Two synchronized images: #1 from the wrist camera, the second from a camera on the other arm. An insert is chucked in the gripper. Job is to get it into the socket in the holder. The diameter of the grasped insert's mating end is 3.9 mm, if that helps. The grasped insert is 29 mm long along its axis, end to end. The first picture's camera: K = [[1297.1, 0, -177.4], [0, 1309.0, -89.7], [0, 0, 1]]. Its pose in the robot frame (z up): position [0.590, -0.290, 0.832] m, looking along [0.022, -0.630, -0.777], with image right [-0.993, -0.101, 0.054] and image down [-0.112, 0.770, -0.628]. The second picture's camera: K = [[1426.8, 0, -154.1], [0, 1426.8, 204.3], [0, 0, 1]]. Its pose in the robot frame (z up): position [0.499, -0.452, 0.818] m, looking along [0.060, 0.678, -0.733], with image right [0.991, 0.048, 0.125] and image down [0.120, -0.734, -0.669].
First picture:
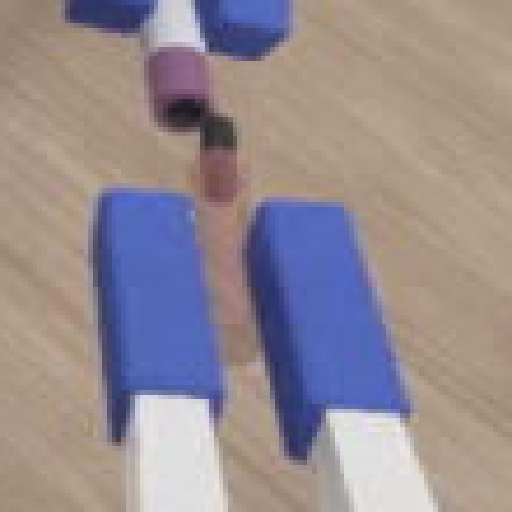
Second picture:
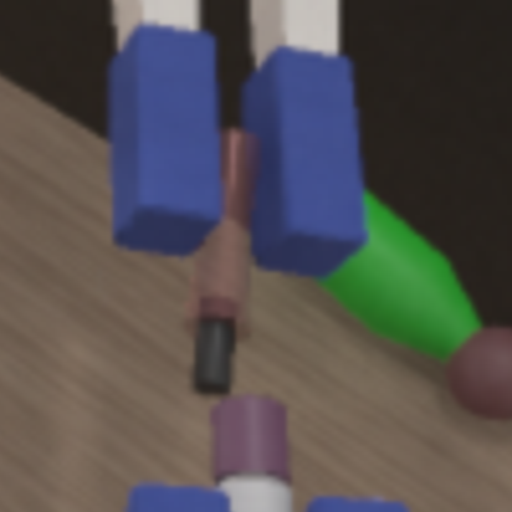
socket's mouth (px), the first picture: [184, 112]
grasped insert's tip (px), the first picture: [217, 127]
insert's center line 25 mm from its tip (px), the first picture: [225, 309]
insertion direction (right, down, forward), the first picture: [0.08, -0.58, 0.81]
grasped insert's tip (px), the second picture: [211, 389]
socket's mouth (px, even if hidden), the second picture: [247, 406]
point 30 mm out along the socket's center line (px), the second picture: [233, 145]
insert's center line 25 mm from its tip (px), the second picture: [229, 178]
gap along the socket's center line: 1.5 mm
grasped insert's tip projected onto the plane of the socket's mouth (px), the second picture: [211, 403]
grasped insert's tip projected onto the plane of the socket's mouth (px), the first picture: [215, 117]
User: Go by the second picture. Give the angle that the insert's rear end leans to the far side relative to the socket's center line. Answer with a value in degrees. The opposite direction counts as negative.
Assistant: 3.4
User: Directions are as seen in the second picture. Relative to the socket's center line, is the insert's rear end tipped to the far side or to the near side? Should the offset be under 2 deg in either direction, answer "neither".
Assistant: far side
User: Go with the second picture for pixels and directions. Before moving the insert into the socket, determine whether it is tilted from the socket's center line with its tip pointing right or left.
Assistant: left
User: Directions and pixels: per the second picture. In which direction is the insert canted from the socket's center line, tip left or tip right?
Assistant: left
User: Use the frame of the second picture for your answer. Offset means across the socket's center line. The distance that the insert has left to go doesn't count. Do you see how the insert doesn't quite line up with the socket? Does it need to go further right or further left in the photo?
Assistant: It needs to go further right.
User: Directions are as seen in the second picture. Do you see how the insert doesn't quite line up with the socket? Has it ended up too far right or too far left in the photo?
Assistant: It's ended up too far left.
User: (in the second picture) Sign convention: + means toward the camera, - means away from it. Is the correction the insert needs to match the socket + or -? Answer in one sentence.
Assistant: The correction is -.
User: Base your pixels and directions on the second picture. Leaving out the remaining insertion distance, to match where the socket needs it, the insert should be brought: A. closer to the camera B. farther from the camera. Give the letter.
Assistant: B
